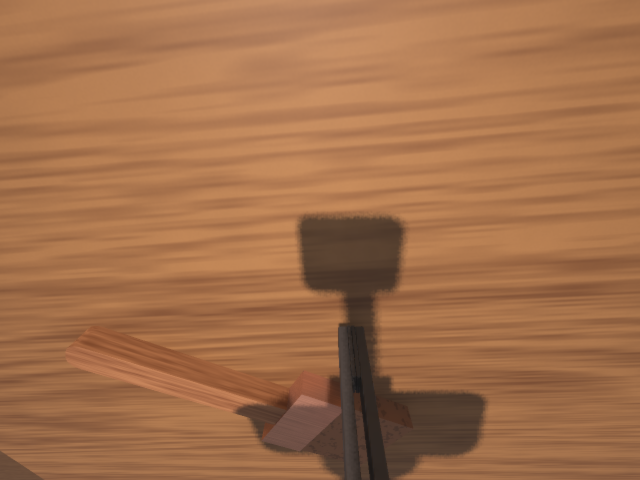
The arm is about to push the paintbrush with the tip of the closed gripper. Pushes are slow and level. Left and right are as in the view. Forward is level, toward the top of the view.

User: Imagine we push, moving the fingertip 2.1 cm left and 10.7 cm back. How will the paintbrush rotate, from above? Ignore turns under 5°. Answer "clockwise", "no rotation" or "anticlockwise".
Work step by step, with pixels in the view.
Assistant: The push goes from (350, 333) to (310, 441).
In the view, it goes mostly down.
The center of mass is at (285, 407).
The push's line passes right of the center of mass.
Pushing down, right of the center of mass, turns it clockwise.
Answer: clockwise

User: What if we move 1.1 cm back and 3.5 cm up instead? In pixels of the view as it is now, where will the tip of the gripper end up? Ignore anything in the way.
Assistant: (356, 433)
